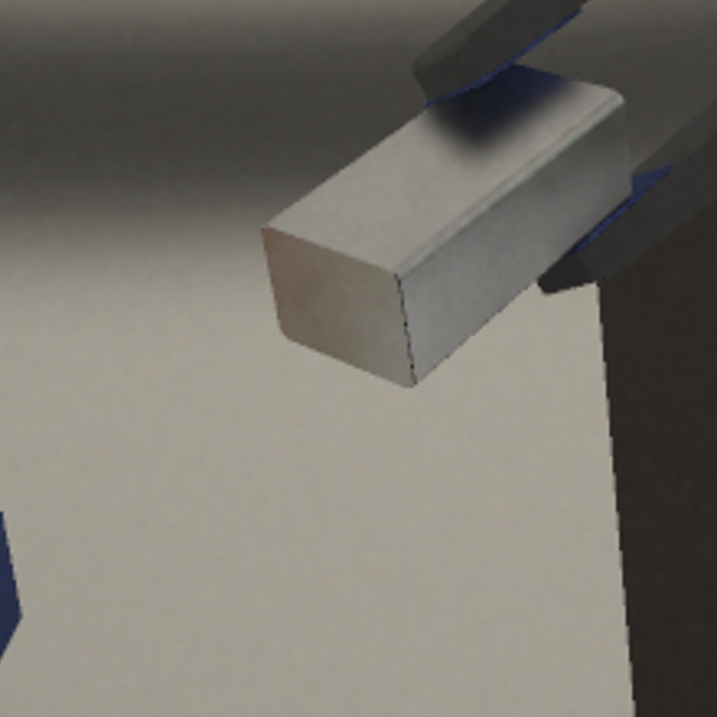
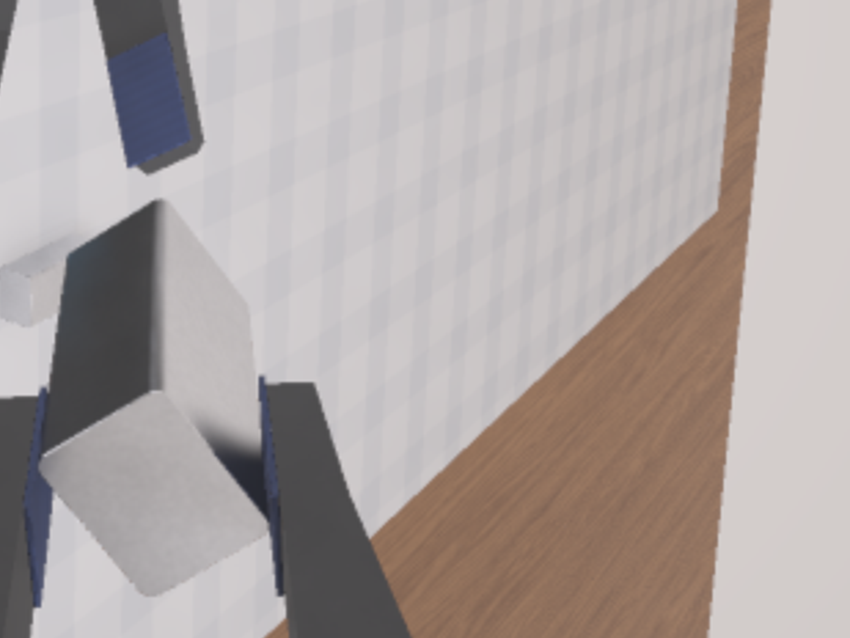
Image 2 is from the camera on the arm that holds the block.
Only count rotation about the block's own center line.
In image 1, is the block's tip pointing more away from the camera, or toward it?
toward
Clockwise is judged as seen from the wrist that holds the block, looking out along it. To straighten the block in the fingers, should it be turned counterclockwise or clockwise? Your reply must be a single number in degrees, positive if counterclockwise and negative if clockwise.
-31
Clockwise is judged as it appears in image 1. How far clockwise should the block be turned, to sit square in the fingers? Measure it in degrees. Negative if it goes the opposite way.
-31
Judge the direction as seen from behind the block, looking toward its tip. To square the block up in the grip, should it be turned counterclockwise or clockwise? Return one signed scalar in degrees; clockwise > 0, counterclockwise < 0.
+31
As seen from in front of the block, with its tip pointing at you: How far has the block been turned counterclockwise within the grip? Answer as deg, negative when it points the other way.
-31
